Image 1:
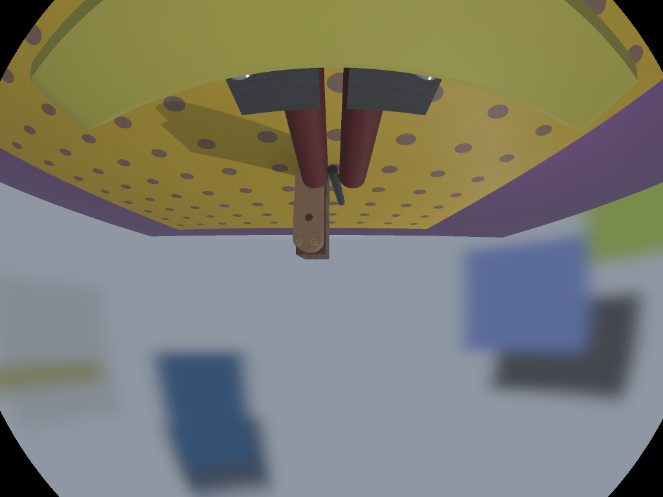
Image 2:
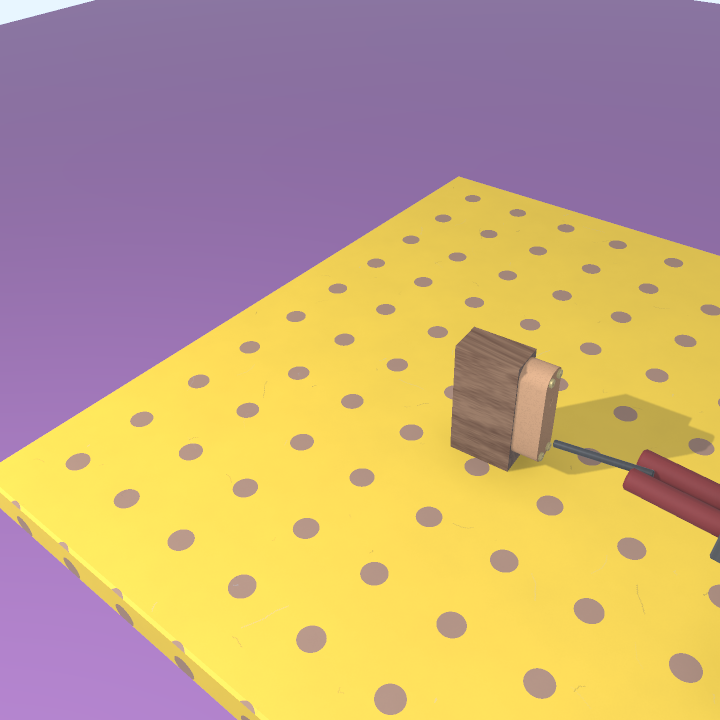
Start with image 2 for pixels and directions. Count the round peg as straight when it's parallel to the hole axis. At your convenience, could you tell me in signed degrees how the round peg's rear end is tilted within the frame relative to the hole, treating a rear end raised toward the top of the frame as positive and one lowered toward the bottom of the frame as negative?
+5°
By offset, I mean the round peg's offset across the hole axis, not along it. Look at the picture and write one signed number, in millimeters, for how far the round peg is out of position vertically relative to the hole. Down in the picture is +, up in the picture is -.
+21.2 mm
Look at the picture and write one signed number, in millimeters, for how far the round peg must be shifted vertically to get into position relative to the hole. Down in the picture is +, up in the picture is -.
-21.2 mm
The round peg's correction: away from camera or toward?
Away from the camera.
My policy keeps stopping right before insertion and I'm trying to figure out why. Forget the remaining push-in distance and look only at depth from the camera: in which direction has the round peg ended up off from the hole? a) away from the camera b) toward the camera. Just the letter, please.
b
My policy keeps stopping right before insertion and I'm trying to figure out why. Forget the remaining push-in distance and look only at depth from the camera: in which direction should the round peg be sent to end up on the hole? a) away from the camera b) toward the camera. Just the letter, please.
a
